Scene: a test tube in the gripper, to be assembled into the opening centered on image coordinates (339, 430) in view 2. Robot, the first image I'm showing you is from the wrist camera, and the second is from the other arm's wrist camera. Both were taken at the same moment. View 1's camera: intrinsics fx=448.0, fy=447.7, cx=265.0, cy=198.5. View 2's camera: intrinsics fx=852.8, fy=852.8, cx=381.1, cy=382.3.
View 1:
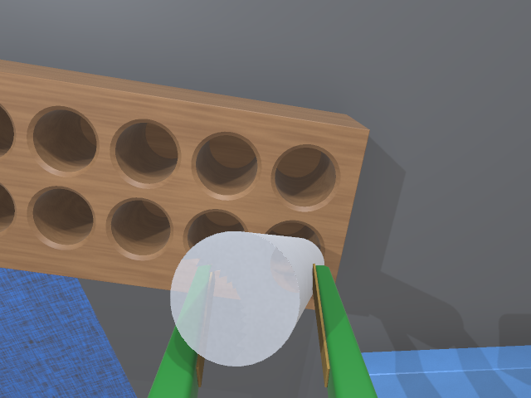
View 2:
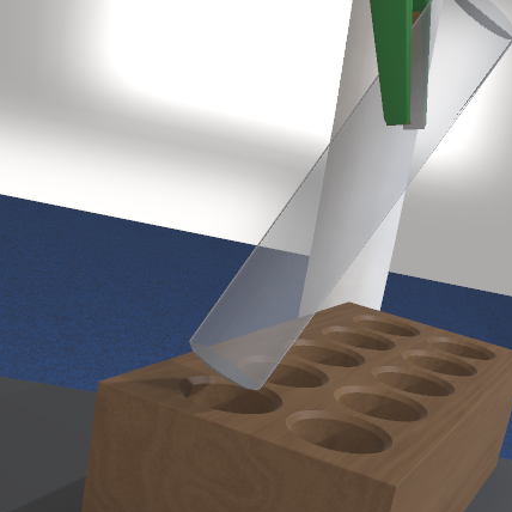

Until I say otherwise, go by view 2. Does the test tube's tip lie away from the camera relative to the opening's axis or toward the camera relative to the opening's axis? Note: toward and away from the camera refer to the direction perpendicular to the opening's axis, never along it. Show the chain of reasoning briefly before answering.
View 2: tip at [223, 366], opening at [339, 430]
View 1: tip at [297, 264], opening at [305, 178]
Let g be the gap along the axis, d the offset away from view 2's camera, and s the offset to the right in view 2
s ≈ -39.4 mm
In view 2 it looks 12.1 mm out along the axis: 0.94 g + 0.35 d + 0.03 s = 12.1
In view 1 it looks -18.3 mm across the axis (right is positive): -0.99 d + 0.12 s = -18.3
Solving: g = 9.0 mm, d = 13.7 mm
Answer: away
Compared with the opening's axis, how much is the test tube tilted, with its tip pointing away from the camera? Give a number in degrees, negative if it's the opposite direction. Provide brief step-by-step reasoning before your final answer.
If it were straight, the test tube would be seen about 72° from end-on
It's seen about 77° from end-on
Its rear end leans 77 - 72 = 5° away from the camera, so its tip points toward the camera
Answer: -5
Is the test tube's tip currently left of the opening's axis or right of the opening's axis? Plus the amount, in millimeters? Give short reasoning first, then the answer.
Tip at [223, 366], opening at [339, 430]
Gap along the axis ≈ 9.0 mm
Pushed straight in, it lands at [219, 393]
Its miss has a component of 125.4 px left
Scale that way ≈ 3.18 px/mm
Offset = 125.4 / 3.18 = 39.4 mm
Answer: 39.4 mm left
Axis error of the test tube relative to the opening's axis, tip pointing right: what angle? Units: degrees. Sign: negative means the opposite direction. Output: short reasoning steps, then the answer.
Tip at [223, 366]
50 mm back along its center line: [315, 238]
If it were straight, that would be at [250, 210]
The difference has a component of 68.4 px right
At about 3.3 px/mm, that's 68.4 / 3.3 = 20.7 mm
Its rear end leans asin(20.7 / 50) = 24° that way, so its tip points left
Answer: -24
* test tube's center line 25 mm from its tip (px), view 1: [291, 267]
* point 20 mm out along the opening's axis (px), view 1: [309, 190]
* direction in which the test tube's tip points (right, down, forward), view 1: [0.17, 0.09, 0.98]
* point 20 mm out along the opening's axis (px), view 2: [352, 370]
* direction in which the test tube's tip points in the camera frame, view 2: [-0.60, 0.79, 0.14]
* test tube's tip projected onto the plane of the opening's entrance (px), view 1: [295, 257]
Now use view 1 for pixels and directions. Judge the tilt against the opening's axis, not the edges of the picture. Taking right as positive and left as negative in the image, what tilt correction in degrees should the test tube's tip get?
-4°
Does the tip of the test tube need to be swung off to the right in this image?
No.
